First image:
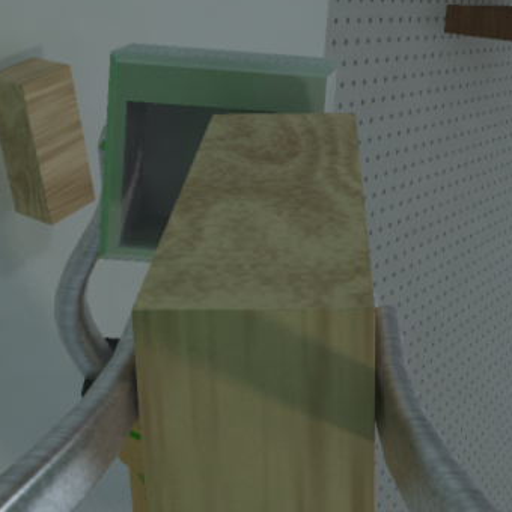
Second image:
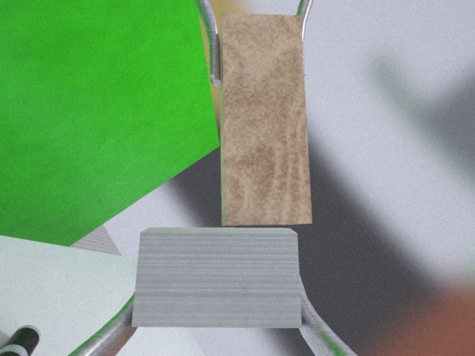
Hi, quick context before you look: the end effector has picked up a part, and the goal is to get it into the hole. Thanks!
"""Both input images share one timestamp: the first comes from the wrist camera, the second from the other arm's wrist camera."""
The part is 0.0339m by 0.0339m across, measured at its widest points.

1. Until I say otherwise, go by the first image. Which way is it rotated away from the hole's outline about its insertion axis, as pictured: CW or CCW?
CCW

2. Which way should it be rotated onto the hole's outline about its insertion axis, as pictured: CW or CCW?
CW

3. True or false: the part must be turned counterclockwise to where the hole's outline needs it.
False

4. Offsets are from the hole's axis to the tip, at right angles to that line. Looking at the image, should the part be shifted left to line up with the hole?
Yes

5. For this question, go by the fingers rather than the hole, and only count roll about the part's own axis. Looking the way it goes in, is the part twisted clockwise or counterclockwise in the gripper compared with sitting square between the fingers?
It's twisted counterclockwise in the gripper.

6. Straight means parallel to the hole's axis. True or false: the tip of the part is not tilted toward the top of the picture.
False

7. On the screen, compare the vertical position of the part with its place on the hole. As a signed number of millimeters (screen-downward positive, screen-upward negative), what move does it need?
+1.1 mm

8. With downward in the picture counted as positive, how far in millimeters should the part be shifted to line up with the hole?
+1.1 mm

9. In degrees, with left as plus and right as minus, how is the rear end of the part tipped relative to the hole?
+2.4°

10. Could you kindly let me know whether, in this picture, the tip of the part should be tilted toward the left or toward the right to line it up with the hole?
The tip should be tilted toward the left.

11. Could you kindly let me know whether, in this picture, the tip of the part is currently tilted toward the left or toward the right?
The tip is tilted toward the right.
